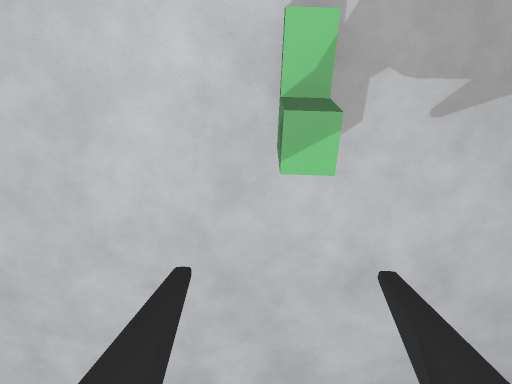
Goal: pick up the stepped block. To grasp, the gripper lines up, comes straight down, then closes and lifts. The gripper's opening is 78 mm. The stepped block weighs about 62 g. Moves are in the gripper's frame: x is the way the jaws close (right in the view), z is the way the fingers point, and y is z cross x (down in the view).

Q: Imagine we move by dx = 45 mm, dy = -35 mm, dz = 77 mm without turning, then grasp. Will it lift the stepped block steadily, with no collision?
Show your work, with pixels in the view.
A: Open fingertips: [290, 139] and [425, 141]
Their height above the table: 33 mm
Way in: a finger hits the stepped block at [290, 144].
Answer: No.
